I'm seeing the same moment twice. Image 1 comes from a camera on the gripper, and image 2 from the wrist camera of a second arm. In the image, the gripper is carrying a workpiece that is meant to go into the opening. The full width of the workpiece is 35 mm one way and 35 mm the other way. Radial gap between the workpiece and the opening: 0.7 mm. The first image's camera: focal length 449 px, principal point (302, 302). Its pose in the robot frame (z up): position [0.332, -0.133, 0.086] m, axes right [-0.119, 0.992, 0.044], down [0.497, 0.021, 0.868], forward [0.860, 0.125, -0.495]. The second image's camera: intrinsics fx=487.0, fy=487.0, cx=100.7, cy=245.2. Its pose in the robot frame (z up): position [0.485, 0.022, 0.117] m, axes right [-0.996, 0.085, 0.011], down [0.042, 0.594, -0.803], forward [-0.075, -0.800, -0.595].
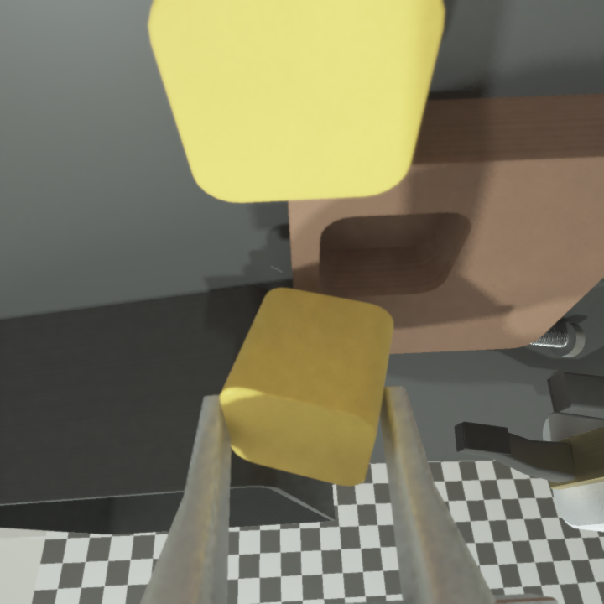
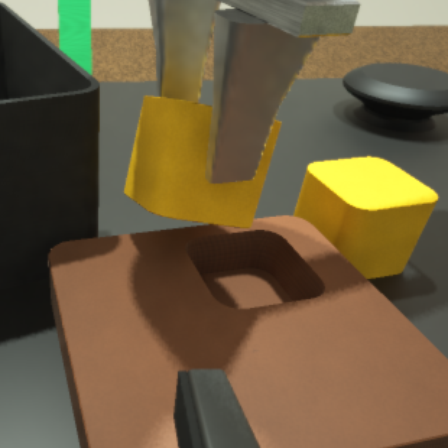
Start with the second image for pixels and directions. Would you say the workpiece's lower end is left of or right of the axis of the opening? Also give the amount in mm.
24.1 mm left
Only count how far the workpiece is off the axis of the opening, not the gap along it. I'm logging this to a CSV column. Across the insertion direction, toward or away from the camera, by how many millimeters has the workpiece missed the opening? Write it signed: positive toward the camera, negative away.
-5.6
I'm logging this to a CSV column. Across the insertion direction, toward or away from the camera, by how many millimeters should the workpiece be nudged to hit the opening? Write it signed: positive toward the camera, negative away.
5.6
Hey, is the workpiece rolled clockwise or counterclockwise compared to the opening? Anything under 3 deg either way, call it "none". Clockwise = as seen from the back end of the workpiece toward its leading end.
none
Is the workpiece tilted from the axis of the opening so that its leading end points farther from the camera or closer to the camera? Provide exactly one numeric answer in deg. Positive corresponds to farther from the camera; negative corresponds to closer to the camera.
-22
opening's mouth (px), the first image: (388, 260)
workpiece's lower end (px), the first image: (325, 339)
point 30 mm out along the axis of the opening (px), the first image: (406, 368)
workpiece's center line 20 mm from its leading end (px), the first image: (308, 398)
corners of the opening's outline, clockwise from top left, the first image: (320, 217), (480, 210), (439, 293), (317, 298)
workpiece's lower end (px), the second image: (184, 209)
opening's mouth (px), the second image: (251, 265)
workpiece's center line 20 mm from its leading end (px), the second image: (199, 147)
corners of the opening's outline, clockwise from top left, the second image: (179, 239), (275, 227), (335, 294), (222, 312)
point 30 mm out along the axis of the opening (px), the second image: (272, 183)
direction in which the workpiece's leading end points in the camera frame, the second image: [-0.19, 0.94, 0.27]
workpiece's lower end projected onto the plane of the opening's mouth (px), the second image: (180, 241)
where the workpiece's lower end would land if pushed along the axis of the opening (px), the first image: (322, 298)
